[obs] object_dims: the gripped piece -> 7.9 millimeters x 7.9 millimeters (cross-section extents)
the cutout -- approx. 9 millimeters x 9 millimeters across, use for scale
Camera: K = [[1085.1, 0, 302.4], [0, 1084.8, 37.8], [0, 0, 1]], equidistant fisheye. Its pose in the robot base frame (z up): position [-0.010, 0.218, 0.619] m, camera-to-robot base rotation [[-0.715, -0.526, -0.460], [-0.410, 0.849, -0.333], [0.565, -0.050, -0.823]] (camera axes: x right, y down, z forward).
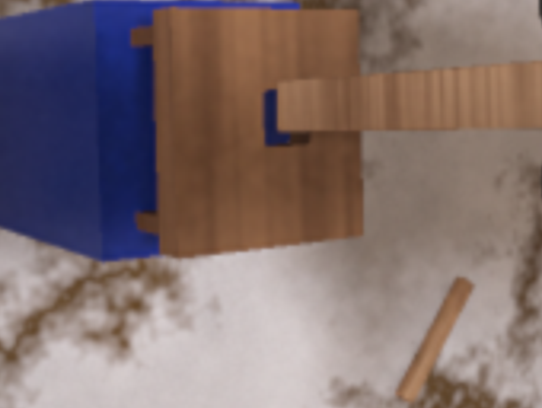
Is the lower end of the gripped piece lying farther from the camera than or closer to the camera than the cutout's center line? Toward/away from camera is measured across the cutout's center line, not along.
Farther

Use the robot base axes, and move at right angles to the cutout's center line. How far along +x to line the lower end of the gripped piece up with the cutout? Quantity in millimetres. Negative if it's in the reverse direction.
0.0

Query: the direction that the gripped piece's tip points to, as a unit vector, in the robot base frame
[-0.01, 0.02, -1.00]

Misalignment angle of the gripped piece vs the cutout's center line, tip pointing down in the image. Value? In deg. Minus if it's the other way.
+1

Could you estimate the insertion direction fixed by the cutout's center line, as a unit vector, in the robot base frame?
[0.00, 0.00, -1.00]

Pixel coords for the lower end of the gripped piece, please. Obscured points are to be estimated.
[296, 106]

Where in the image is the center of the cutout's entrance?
[287, 117]

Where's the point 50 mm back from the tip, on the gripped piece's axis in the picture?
[526, 95]

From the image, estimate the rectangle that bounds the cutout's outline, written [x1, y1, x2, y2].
[262, 88, 311, 147]

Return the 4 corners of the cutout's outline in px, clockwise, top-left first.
[262, 90], [309, 88], [311, 144], [264, 147]

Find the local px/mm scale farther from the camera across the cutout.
5.2

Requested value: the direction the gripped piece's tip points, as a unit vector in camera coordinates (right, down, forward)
[-0.57, 0.07, 0.82]

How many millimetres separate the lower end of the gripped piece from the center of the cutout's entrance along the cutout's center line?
1.2 mm

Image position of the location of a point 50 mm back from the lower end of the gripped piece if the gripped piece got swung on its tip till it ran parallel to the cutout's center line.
[526, 105]

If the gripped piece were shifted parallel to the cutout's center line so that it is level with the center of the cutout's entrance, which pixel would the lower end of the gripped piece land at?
[292, 106]
